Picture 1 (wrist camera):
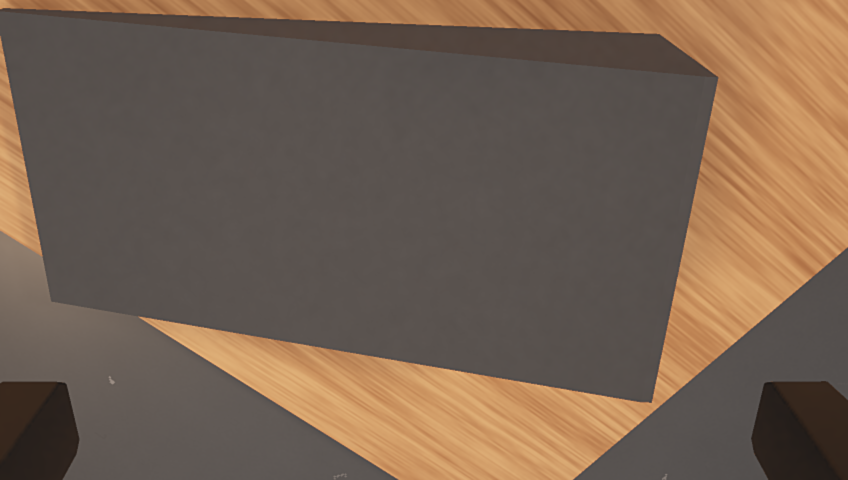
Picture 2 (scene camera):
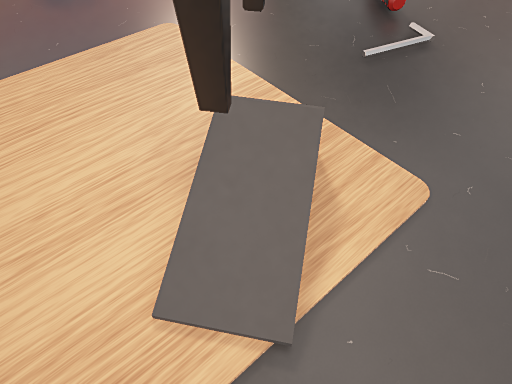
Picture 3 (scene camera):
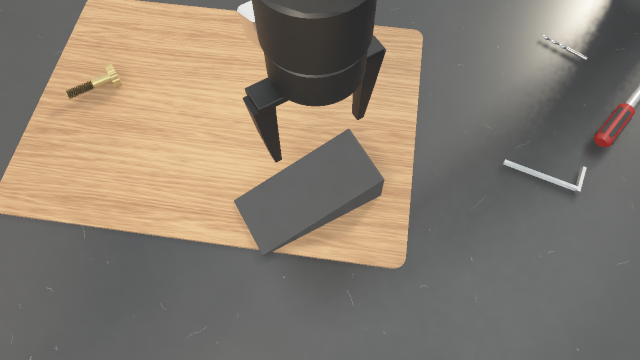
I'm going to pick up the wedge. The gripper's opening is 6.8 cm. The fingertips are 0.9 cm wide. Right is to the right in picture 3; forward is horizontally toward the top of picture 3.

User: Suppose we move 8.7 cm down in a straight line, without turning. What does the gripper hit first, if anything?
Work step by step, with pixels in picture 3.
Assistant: Path of the gripper's tip: [317, 136] to [318, 186]
Height above the table: 8.4 cm to -0.4 cm
After 5.3 cm, a finger hits the wedge at [357, 151].
Answer: The wedge
